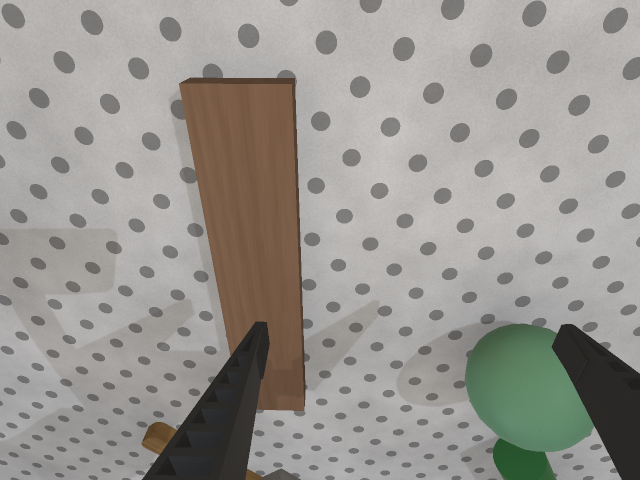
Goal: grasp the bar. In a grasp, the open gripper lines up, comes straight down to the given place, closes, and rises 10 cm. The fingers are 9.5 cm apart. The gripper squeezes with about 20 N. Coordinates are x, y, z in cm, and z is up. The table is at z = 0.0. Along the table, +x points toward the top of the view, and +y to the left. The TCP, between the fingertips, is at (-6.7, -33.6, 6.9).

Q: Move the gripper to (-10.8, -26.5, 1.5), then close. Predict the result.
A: The fingers miss it, and close on air.
